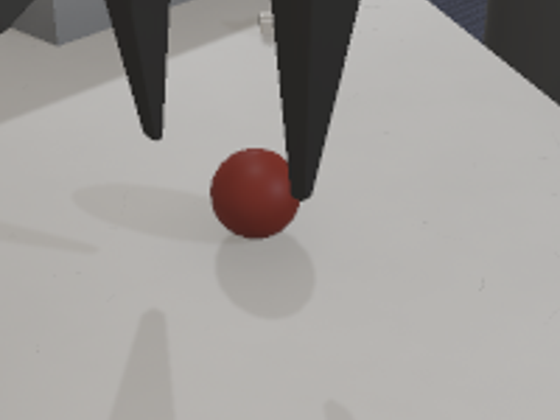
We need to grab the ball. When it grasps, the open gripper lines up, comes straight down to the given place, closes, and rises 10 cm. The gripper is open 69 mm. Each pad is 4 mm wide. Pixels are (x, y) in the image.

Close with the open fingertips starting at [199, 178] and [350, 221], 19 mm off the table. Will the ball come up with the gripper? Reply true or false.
true
